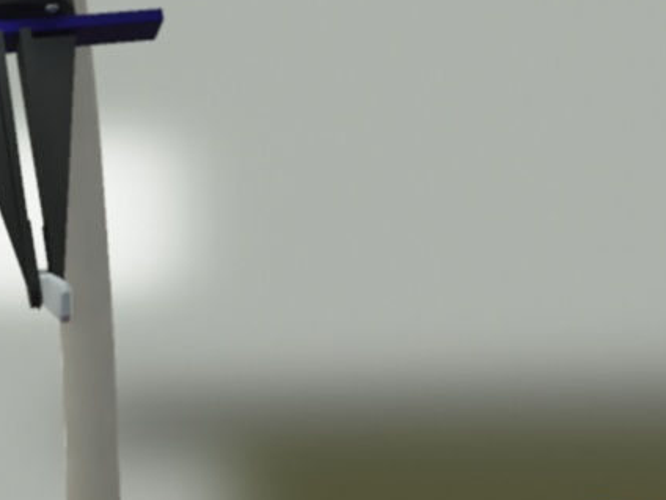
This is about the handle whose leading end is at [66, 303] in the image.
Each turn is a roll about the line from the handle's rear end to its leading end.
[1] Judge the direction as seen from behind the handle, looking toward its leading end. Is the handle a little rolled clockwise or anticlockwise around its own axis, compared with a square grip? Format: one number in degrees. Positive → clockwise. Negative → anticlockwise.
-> -7
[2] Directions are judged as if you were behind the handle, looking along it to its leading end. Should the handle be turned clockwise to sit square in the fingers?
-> Yes
